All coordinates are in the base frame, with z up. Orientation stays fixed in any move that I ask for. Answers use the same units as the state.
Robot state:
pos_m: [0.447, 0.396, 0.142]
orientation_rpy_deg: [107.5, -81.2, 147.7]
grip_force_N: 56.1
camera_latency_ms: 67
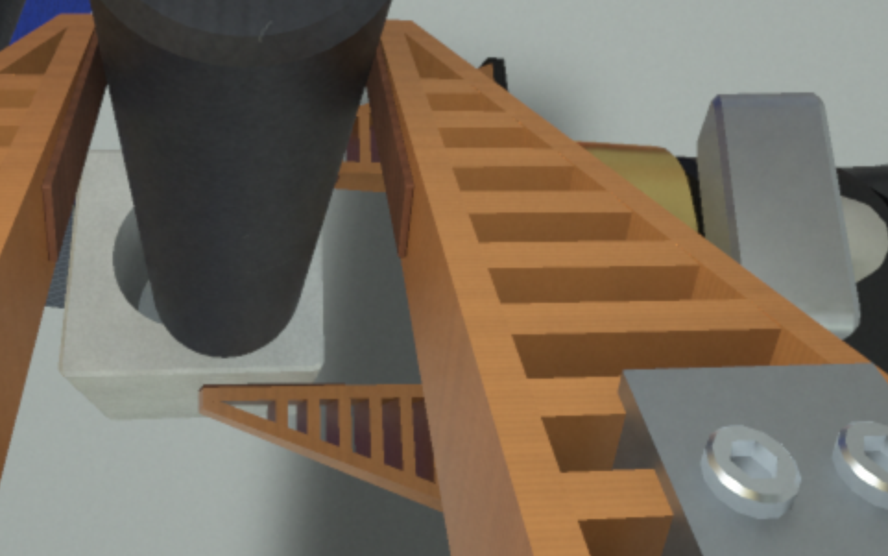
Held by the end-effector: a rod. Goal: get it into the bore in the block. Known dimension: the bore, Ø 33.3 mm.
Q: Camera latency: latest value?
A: 67 ms
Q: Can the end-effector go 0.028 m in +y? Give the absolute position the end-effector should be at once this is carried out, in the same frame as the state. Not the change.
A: [0.447, 0.424, 0.142]
